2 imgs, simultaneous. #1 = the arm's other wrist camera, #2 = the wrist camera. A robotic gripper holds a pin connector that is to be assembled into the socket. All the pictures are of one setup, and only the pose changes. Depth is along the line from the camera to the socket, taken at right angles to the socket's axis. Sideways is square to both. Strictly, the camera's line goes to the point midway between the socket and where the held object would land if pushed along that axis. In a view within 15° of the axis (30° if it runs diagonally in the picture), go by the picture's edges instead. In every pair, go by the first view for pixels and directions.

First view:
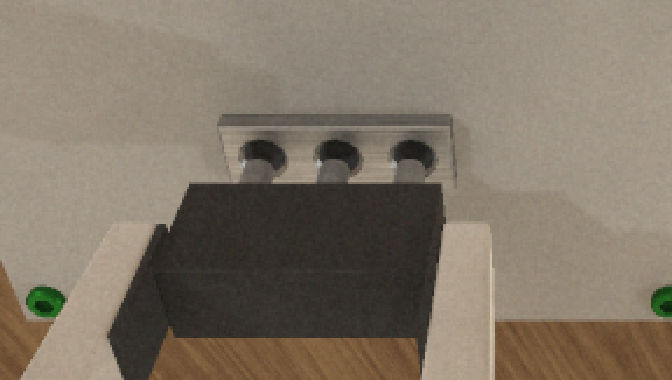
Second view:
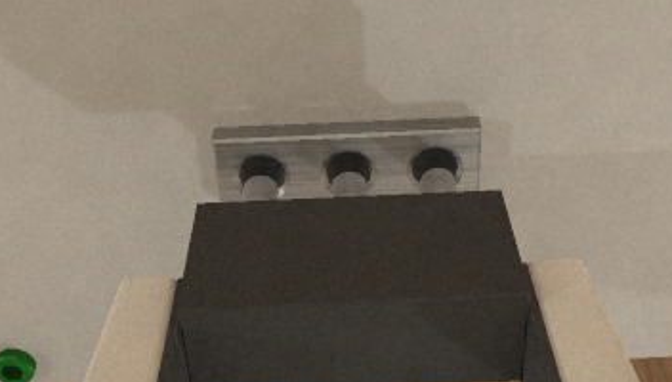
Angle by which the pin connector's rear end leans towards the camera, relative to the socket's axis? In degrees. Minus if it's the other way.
0
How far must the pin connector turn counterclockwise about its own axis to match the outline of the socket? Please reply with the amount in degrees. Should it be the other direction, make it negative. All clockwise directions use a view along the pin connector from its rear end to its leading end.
0
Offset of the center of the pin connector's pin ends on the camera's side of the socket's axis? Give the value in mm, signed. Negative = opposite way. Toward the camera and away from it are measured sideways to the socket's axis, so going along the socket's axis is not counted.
0
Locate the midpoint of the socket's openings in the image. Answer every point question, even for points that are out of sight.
(338, 159)
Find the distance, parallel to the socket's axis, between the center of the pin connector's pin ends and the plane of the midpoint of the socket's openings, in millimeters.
3 mm

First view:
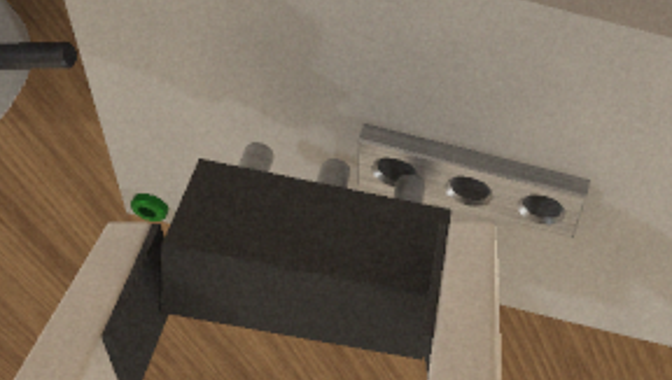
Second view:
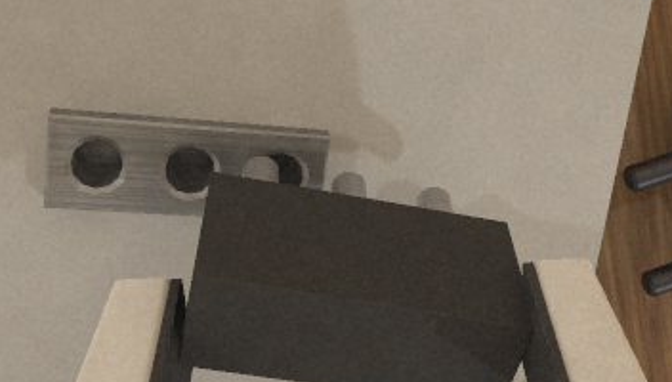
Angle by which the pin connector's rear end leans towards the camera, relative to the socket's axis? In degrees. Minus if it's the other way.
18
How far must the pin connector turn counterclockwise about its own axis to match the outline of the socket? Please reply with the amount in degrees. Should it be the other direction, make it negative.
4
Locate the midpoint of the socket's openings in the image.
(468, 191)
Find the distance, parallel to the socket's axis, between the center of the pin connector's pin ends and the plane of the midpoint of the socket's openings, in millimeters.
2 mm

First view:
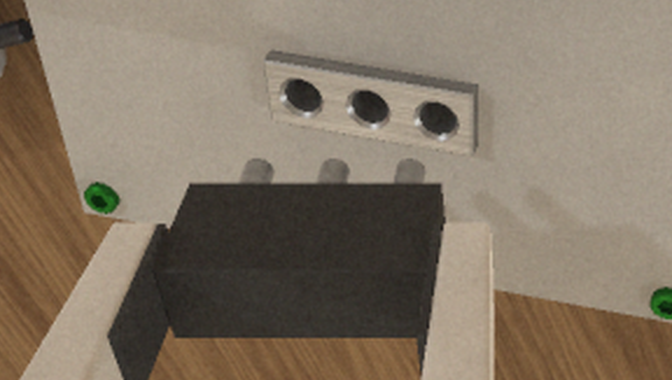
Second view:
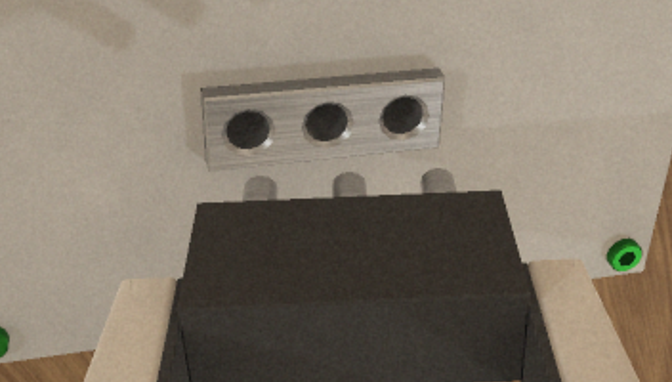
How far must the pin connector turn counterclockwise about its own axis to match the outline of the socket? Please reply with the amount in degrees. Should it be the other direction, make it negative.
-3
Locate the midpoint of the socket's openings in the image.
(368, 109)
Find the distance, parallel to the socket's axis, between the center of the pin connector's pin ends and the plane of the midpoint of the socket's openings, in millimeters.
17 mm

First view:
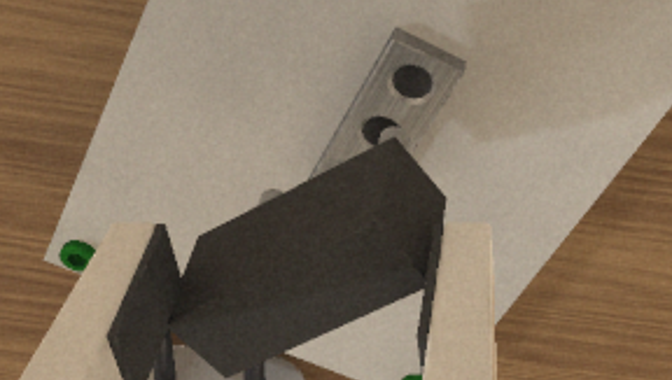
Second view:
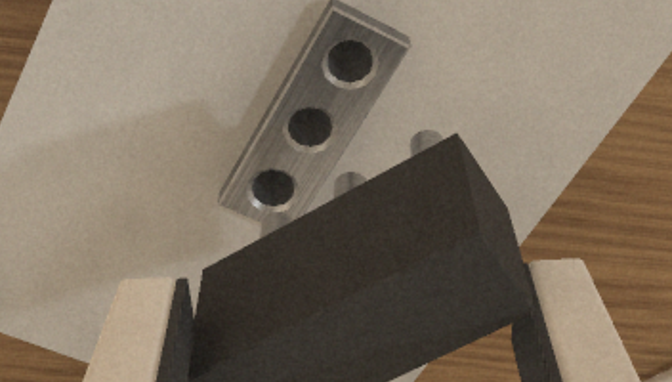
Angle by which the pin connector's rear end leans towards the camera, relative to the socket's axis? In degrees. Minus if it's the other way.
2
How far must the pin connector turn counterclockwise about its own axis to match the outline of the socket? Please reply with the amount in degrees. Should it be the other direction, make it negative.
28
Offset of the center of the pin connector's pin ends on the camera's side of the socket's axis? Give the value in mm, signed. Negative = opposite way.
0
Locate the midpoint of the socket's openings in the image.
(380, 135)
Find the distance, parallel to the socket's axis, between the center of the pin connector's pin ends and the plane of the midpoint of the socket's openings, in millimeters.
12 mm

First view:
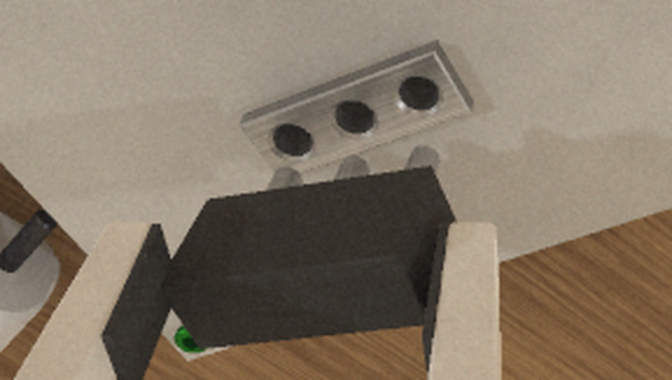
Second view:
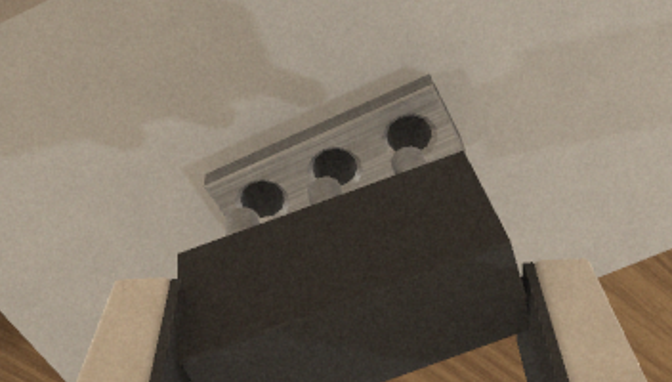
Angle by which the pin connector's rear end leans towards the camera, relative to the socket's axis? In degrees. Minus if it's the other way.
-3
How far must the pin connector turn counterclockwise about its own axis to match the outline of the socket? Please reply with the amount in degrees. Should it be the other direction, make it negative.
8
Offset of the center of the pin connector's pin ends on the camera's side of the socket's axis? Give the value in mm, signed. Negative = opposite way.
-2
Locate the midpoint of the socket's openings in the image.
(353, 120)
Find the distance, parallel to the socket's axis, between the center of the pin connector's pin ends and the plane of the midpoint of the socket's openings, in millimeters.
9 mm

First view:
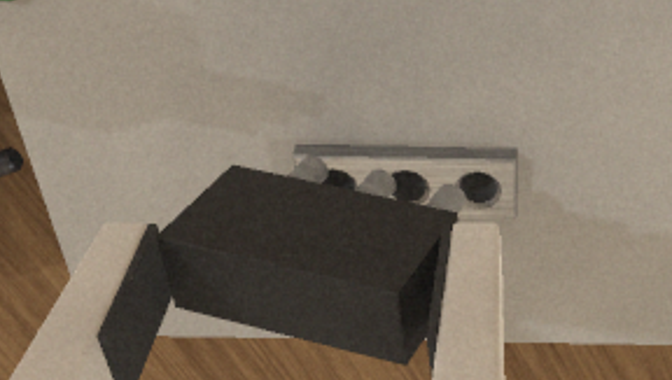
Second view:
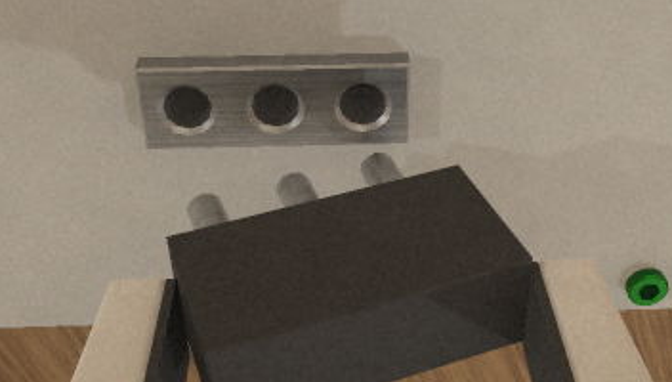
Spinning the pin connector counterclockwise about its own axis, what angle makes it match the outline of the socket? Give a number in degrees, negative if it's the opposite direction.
-1
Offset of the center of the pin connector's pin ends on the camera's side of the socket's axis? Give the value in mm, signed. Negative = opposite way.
7
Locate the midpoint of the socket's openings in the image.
(406, 189)
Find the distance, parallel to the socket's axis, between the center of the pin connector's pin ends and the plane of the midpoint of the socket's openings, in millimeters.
8 mm
